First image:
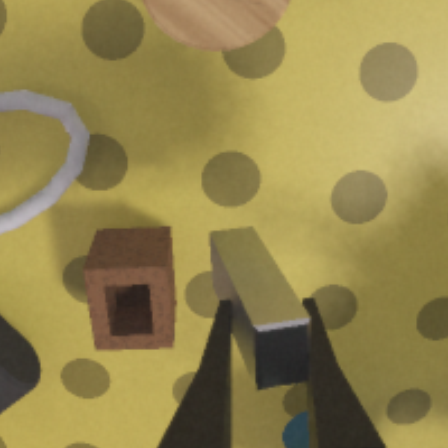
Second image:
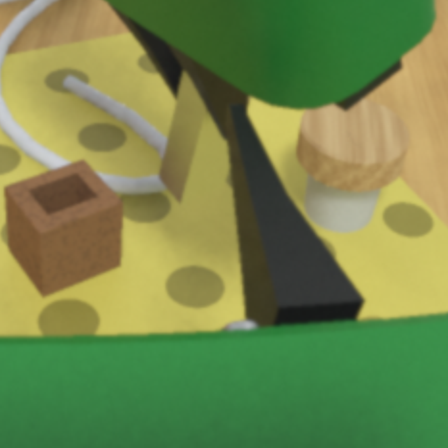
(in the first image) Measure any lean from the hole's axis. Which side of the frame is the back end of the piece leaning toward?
Right
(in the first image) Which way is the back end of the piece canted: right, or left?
It's canted right.
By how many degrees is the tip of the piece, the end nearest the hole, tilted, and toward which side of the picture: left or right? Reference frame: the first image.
10° to the left
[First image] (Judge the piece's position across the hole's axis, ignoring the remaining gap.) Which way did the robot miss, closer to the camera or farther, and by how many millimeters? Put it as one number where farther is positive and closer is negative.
-29.2 mm
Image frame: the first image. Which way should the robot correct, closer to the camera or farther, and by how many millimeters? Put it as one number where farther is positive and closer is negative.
+29.2 mm
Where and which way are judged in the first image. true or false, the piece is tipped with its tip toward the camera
false
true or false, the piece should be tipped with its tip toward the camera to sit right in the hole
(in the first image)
true
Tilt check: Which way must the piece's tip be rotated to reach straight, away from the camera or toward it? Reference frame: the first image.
The tip must be rotated 3° toward the camera.
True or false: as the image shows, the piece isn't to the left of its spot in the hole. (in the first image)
True
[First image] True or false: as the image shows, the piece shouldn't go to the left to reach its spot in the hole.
False
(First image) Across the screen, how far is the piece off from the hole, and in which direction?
27.7 mm to the right
